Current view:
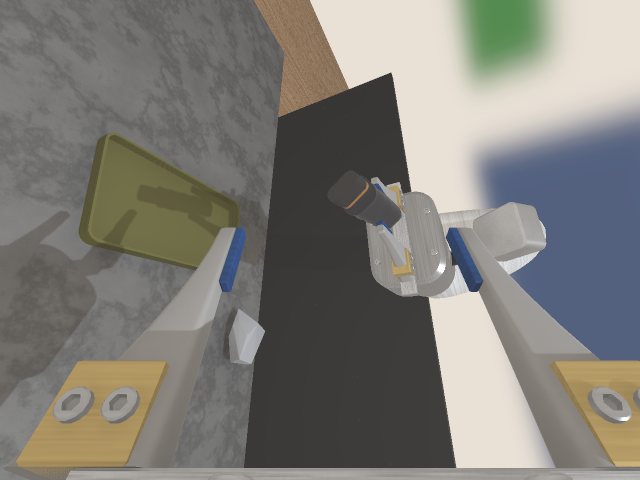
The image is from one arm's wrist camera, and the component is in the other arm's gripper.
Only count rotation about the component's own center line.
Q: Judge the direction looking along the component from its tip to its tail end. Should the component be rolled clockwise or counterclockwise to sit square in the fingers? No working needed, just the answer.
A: clockwise
